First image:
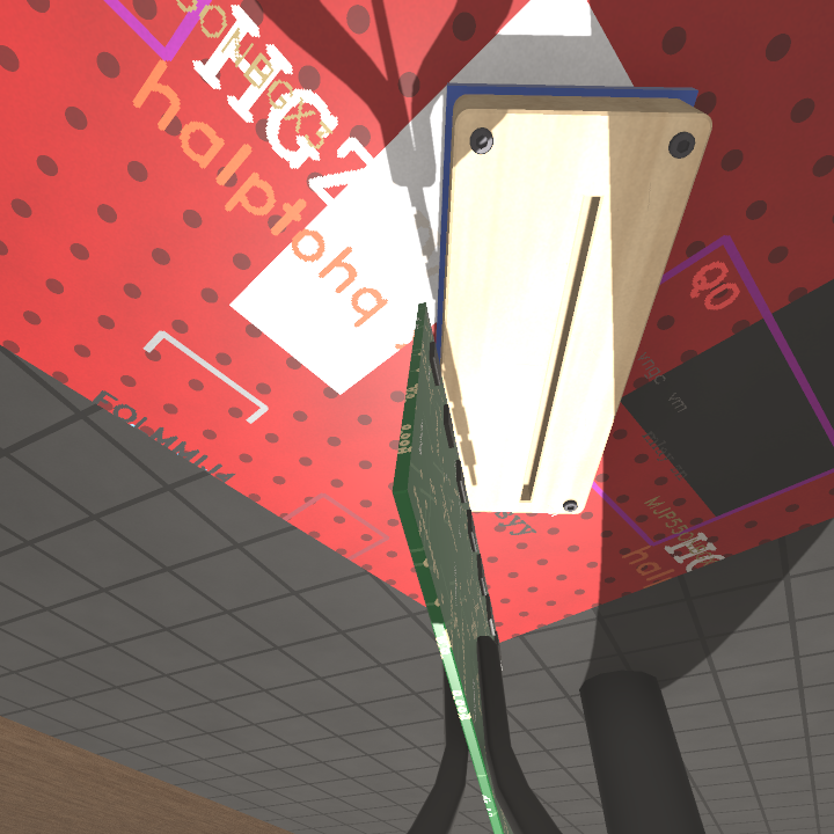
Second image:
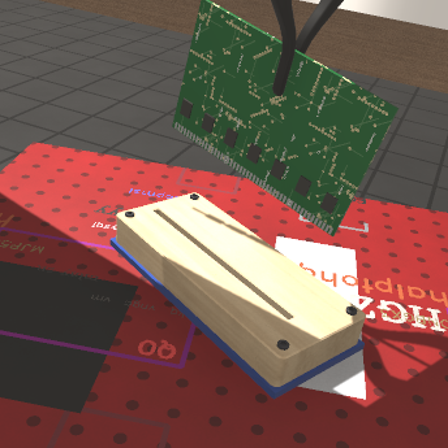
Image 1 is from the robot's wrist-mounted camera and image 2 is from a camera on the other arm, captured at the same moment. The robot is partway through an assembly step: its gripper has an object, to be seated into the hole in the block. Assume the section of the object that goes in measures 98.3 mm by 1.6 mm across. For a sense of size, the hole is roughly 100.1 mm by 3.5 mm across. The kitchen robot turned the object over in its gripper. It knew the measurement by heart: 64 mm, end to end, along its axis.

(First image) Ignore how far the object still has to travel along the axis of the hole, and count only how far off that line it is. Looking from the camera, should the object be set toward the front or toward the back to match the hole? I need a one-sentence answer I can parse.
It should be set toward the front.

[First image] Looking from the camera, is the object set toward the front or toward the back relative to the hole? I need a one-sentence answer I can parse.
It is set toward the back.

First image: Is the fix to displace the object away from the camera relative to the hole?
No

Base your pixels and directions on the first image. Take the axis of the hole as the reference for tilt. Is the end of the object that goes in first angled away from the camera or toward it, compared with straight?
away

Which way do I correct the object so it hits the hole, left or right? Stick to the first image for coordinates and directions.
right

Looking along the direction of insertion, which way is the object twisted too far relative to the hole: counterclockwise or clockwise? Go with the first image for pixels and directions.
counterclockwise

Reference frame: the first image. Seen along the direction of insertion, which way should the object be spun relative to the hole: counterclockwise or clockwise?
It should be spun clockwise.

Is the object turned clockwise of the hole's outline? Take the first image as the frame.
No.

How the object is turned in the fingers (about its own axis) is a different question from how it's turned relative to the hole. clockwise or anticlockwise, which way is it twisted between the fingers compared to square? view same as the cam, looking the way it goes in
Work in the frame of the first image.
anticlockwise
